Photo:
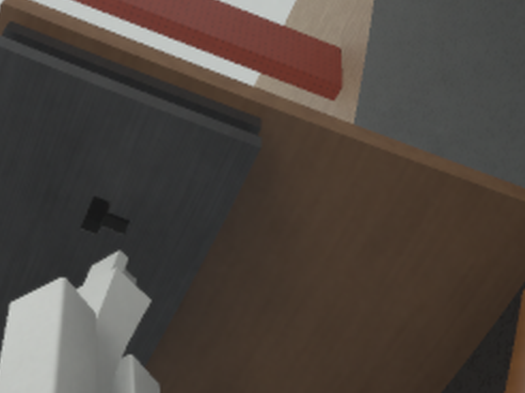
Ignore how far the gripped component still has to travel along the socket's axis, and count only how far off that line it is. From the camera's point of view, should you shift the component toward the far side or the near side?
The near side
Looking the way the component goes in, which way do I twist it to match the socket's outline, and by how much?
Counterclockwise, 27°
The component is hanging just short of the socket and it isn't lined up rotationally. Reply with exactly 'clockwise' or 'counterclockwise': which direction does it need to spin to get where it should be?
counterclockwise
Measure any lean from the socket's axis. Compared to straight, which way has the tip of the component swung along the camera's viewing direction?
Toward the camera
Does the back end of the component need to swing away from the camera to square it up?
No
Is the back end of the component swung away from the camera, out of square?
Yes
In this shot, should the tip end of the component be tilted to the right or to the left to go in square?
It should be tilted to the left.
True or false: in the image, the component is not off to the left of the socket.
True
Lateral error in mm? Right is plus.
4 mm
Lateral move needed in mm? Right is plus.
-4 mm
